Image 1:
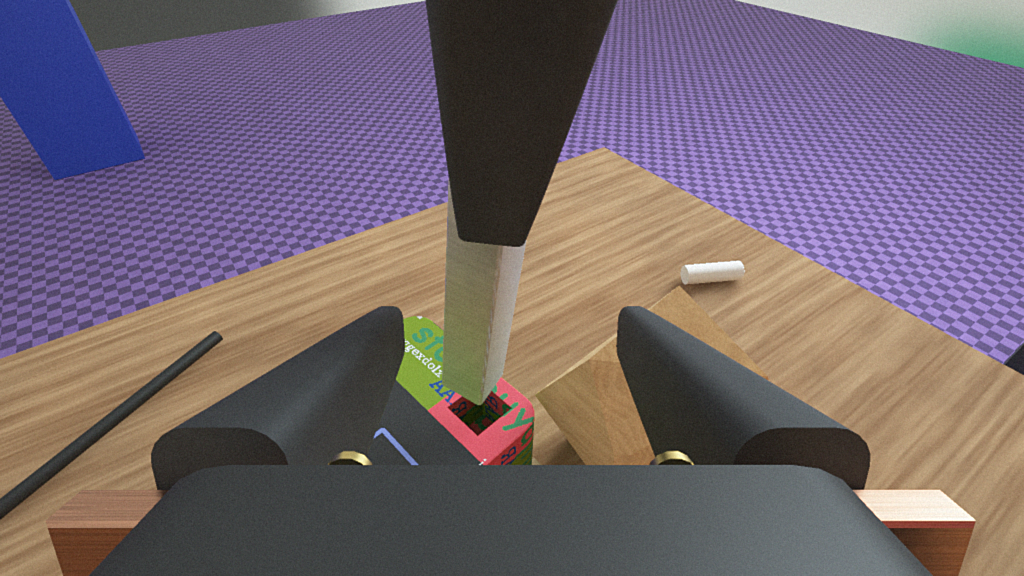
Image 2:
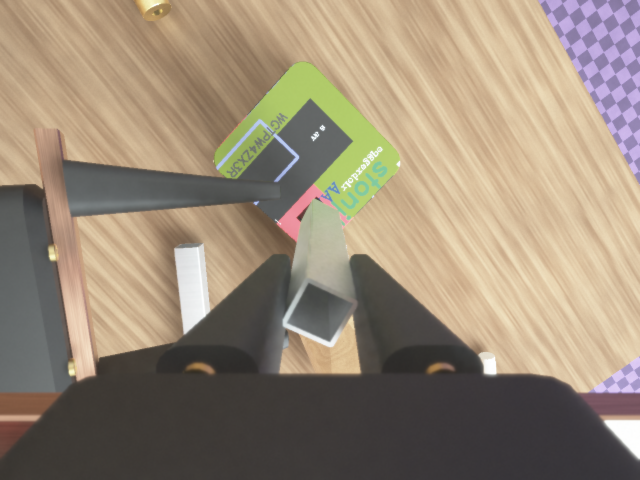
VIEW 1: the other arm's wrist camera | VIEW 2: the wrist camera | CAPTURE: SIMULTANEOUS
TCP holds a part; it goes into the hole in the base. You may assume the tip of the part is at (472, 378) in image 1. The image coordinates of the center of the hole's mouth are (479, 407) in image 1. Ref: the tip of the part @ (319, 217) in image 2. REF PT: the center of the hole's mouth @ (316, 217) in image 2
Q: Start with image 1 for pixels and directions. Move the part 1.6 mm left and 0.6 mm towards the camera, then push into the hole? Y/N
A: No. That move goes the wrong way. Swing the part's tail end 6 deg left and 5 deg away from the camera, pivoting on its tip. Turn it 17 deg clockwise, as seen from its tail end. Shift the part 1.6 mm right and 0.6 mm towards the camera. Then guide it straight in.
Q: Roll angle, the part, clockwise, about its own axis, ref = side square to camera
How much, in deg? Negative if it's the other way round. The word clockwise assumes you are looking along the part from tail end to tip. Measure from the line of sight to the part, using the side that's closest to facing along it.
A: 27
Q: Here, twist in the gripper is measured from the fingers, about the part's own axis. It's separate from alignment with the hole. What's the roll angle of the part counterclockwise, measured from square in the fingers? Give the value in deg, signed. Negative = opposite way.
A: -27
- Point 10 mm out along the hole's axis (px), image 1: (478, 389)
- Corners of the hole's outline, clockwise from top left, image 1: (446, 407), (481, 381), (512, 408), (477, 436)
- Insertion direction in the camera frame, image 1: [0.00, 0.75, 0.66]
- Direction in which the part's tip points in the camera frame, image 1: [-0.11, 0.69, 0.71]
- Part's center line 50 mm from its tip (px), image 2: (319, 250)
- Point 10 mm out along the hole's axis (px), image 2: (318, 219)
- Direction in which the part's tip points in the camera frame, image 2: [0.00, -0.30, 0.95]
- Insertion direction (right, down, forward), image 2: [-0.08, -0.18, 0.98]
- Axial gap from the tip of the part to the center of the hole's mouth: 15.4 mm
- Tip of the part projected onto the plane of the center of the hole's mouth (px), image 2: (317, 214)
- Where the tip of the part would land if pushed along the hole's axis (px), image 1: (474, 406)
